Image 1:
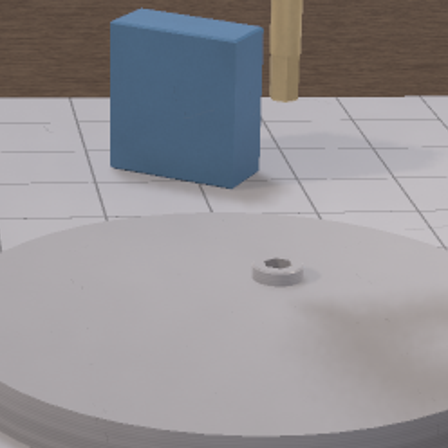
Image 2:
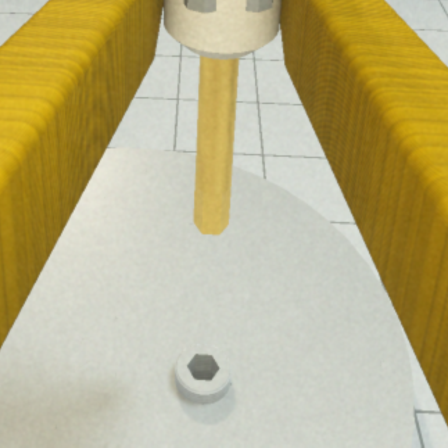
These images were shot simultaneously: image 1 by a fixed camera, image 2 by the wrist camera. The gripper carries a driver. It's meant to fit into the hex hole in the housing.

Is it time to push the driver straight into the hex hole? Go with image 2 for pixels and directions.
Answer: Yes. It's lined up and straight, so guide it straight in.
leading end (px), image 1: [283, 98]
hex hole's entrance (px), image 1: [278, 263]
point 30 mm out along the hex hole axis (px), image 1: [282, 132]
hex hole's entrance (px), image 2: [203, 367]
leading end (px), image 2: [211, 224]
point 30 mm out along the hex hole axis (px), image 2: [209, 255]
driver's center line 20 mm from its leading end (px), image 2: [215, 135]
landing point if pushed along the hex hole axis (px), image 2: [203, 366]
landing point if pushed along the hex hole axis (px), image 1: [277, 263]

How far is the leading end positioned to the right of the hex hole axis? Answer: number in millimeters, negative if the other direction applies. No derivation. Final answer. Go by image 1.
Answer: 0.0
